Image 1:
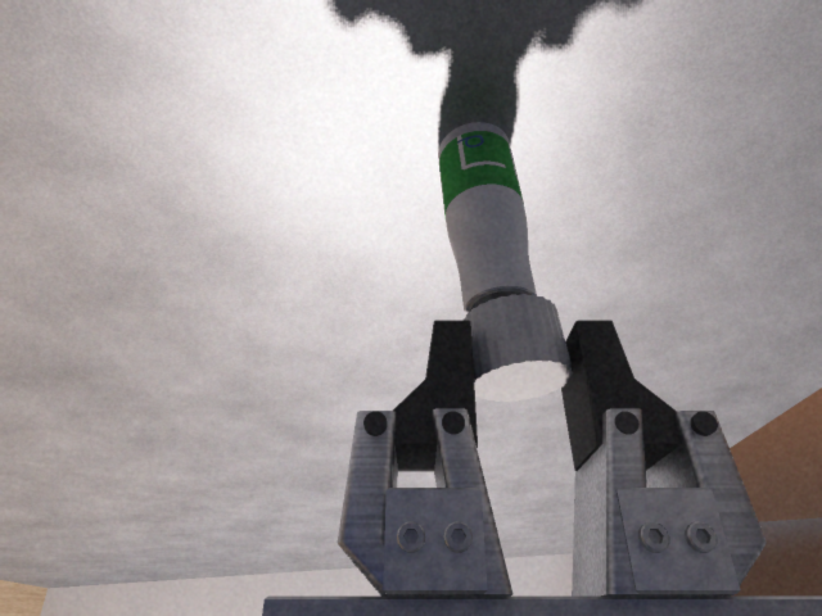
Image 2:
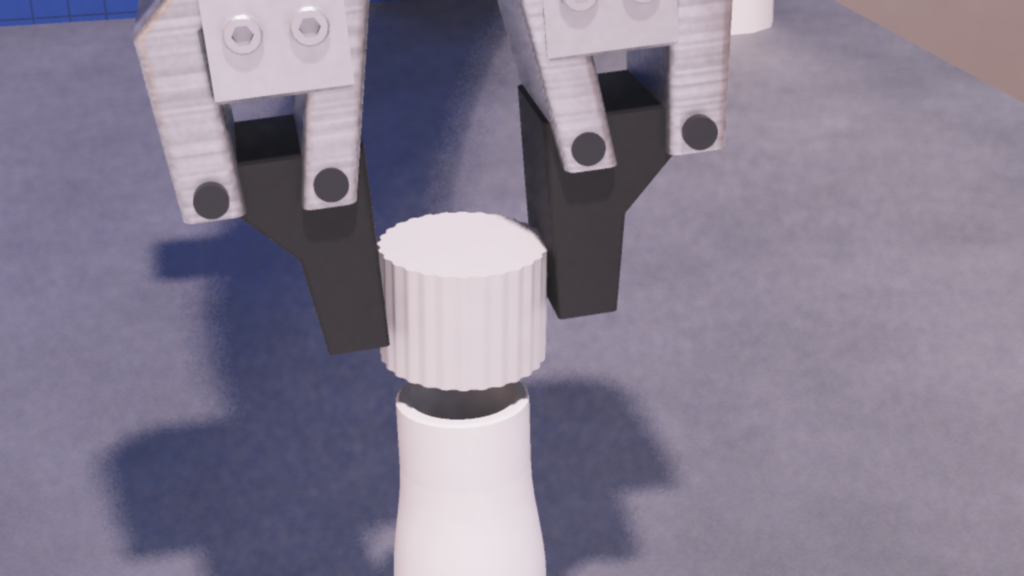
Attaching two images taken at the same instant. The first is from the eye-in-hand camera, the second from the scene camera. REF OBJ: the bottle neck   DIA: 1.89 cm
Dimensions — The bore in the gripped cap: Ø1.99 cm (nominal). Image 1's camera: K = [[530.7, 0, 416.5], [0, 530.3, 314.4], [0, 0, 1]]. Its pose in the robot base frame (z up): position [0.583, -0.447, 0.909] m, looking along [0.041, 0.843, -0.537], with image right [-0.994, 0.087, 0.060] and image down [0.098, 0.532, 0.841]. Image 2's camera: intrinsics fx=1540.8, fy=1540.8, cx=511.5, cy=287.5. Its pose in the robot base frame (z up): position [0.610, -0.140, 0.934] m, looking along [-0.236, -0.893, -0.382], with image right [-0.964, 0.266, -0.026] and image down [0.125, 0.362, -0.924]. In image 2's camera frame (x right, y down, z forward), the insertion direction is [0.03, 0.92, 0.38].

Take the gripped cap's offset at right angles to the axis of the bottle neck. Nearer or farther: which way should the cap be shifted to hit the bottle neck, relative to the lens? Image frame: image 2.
Nearer

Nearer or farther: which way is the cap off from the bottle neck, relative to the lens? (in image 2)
Farther

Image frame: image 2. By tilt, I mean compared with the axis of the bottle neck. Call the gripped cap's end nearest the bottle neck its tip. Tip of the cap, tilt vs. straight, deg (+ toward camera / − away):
-2°

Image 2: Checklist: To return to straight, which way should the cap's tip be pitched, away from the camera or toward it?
The tip should be pitched 2° toward the camera.

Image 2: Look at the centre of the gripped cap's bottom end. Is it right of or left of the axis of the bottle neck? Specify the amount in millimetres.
0.4 mm right
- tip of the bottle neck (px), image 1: (501,308)
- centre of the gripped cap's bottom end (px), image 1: (508,319)
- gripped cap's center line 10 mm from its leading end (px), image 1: (516,356)
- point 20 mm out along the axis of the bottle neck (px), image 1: (513,379)
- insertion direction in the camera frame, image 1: [-0.06, -0.84, 0.54]
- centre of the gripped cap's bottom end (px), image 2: (463,351)
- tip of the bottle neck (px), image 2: (462,394)
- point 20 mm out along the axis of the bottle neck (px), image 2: (456,263)
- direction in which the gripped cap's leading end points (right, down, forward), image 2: [-0.01, 0.91, 0.41]
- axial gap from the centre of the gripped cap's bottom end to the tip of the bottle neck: 5.3 mm
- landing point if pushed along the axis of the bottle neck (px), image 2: (464,385)
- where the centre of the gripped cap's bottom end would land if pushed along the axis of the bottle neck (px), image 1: (505,302)

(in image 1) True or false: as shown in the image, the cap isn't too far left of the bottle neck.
True

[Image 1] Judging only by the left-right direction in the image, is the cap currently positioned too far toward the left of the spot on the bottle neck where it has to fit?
No
